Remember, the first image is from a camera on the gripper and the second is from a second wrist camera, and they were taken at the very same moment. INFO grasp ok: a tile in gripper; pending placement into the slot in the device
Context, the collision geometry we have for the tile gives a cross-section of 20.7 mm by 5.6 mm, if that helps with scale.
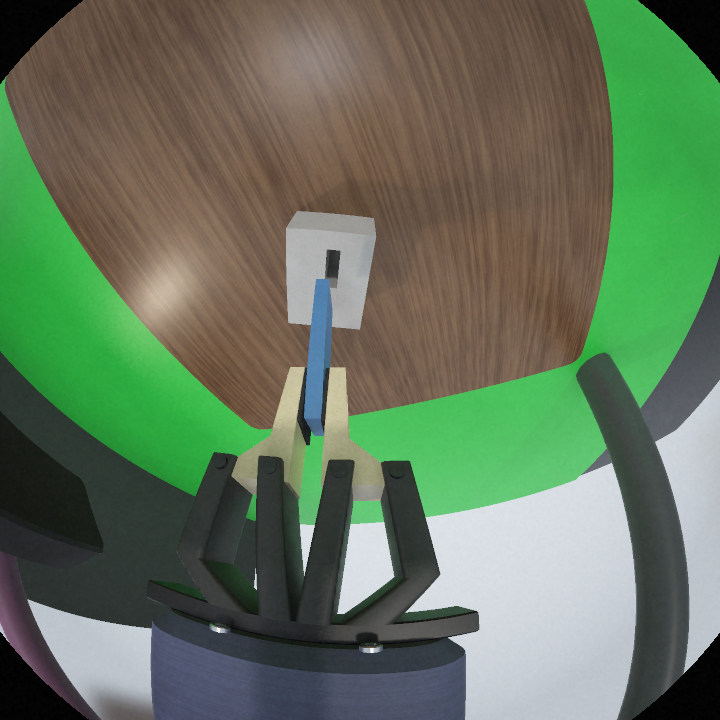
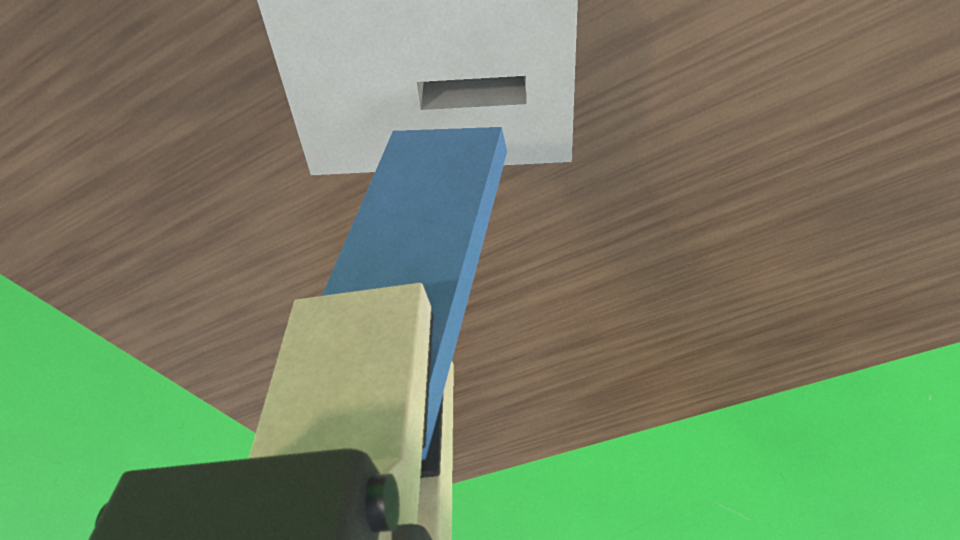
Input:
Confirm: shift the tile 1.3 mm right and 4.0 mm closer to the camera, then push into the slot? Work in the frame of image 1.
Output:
No. Swing the tile's tail end 4° left and 11° closer to the camera, pivoting on its leading end. Turn it 8° clockwise, as seen from its tail end. Then make that move, and push it straight in.
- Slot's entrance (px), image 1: (332,269)
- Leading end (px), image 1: (324,295)
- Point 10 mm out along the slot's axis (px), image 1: (330,279)
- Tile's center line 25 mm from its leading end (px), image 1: (321,340)
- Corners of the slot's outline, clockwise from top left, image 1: (326,249), (340,250), (336,288), (324,287)
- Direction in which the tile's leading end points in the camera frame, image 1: [-0.02, -0.85, 0.52]
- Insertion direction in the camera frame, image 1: [0.00, -0.73, 0.68]
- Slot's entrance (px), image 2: (472,93)
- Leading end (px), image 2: (449,140)
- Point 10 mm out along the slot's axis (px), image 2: (471,122)
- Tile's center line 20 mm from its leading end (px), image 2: (422,218)
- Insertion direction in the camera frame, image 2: [0.00, -0.73, 0.68]
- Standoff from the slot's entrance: 17.6 mm
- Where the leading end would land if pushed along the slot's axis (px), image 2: (452,87)
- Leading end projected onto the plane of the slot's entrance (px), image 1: (328,275)
